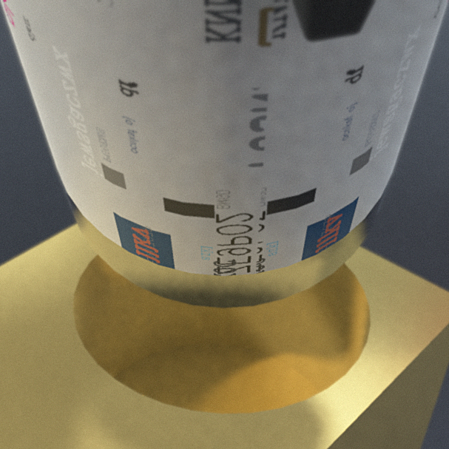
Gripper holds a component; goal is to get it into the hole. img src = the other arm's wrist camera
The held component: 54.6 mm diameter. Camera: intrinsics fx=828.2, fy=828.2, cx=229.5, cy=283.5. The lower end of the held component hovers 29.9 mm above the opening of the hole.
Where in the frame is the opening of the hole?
(222, 300)
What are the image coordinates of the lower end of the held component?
(225, 168)
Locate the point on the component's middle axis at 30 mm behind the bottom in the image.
(225, 49)
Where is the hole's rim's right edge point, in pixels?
(369, 311)
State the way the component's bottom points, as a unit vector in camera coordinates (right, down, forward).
[0.00, 0.43, 0.90]
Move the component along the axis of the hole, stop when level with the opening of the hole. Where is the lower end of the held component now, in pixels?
(216, 297)
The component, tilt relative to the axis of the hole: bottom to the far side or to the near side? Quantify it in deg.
far side, 25°
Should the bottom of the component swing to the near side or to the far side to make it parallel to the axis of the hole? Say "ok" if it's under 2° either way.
near side
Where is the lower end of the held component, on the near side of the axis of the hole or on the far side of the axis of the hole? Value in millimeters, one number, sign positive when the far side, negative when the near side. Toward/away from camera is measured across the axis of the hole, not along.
0.7
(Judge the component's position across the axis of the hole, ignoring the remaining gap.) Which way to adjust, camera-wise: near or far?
Near.
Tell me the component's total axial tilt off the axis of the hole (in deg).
25°
